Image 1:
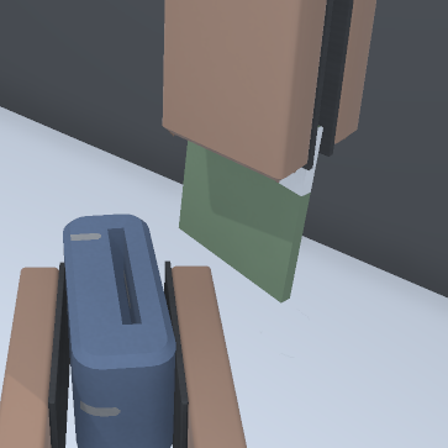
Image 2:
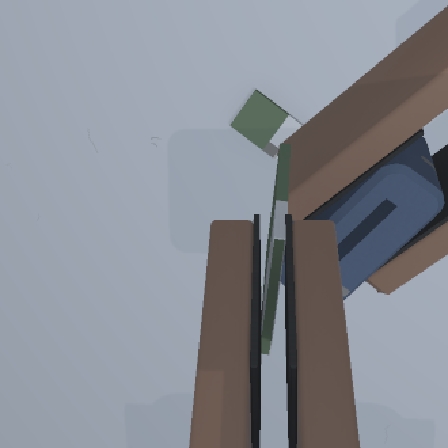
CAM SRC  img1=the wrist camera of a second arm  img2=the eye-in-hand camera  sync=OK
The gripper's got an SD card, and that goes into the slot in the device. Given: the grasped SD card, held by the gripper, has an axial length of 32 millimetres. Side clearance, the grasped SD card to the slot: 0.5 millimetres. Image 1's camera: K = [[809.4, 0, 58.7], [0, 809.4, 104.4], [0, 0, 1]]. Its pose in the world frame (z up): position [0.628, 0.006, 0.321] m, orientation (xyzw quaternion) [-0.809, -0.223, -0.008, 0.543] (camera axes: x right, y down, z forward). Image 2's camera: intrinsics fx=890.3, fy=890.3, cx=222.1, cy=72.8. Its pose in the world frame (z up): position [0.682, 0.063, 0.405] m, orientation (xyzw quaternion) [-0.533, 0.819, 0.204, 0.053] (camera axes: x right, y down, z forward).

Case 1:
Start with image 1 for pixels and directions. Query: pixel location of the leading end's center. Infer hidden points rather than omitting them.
[230, 262]
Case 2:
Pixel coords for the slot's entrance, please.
[123, 272]
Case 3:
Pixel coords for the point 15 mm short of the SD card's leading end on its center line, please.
[241, 188]
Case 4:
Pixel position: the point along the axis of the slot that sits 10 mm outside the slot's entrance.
[122, 225]
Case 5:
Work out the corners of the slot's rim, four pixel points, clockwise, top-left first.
[107, 228], [123, 227], [141, 323], [122, 324]
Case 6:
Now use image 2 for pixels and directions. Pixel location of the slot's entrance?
[350, 241]
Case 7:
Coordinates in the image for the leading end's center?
[278, 196]
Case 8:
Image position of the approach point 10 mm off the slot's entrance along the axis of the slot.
[354, 273]
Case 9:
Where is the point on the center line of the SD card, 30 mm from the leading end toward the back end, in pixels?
[272, 291]
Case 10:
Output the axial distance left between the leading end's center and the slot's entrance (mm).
0.6 mm
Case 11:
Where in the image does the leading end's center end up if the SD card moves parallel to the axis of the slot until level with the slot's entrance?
[278, 194]
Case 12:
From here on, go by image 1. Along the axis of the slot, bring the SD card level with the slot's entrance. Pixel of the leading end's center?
[230, 264]
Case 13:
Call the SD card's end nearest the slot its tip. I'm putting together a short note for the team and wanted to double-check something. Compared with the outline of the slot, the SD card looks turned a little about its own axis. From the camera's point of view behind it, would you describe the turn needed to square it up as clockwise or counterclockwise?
Clockwise
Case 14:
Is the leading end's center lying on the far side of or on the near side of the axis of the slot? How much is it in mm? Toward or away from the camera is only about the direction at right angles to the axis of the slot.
far side, 3.8 mm
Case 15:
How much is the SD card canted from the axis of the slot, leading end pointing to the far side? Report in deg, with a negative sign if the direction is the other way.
-0.6
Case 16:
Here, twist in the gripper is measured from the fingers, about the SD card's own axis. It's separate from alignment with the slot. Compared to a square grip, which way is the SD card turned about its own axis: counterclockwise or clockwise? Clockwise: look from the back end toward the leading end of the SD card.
clockwise
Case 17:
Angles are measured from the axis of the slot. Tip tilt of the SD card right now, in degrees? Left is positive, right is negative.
+3.3°
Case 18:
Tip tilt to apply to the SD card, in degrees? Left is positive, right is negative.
-3.3°
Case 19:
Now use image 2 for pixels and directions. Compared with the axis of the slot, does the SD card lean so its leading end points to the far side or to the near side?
far side
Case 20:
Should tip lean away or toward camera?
toward
